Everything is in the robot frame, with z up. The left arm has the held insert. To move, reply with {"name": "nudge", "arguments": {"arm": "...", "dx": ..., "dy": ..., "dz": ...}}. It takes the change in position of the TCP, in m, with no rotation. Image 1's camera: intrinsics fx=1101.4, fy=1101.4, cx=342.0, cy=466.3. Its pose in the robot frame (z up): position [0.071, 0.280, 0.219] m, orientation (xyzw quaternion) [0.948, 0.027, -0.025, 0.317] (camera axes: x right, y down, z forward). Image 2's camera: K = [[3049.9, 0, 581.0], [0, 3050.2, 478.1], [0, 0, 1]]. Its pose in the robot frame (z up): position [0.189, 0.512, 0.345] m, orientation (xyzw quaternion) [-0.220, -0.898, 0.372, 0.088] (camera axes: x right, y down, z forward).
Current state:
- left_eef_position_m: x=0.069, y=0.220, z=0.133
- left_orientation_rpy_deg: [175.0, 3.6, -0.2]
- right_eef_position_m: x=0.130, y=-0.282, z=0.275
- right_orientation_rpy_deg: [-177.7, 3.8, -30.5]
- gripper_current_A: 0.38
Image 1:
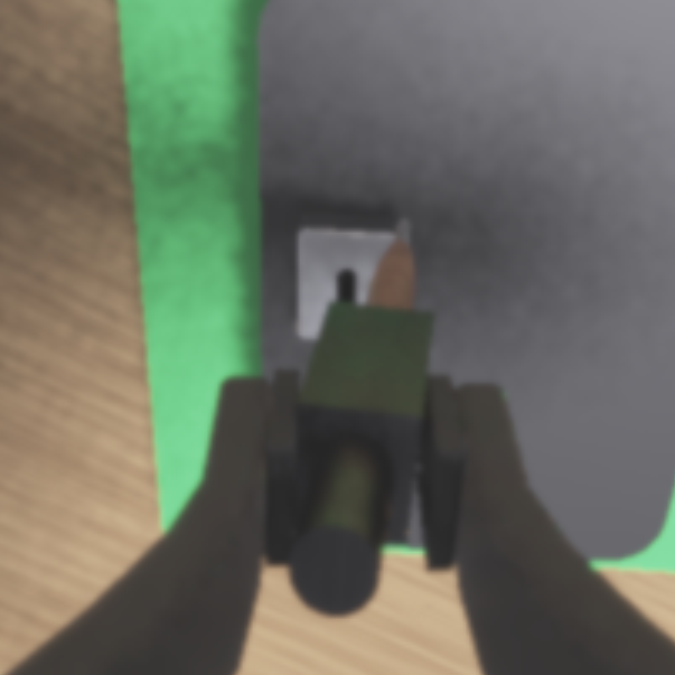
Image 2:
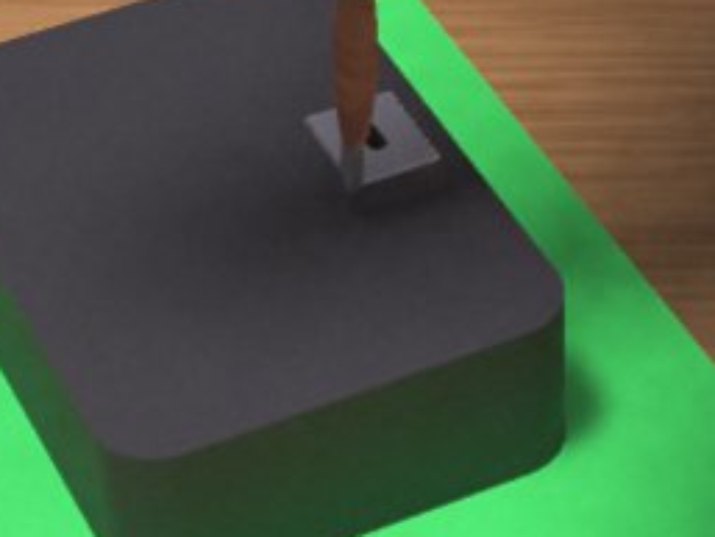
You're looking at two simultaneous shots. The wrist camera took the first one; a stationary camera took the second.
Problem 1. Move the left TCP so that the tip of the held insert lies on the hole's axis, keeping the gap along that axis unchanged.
{"name": "nudge", "arguments": {"arm": "left", "dx": -0.007, "dy": -0.009, "dz": 0.000}}

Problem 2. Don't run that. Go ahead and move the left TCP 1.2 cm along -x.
{"name": "nudge", "arguments": {"arm": "left", "dx": -0.012, "dy": 0.000, "dz": 0.000}}
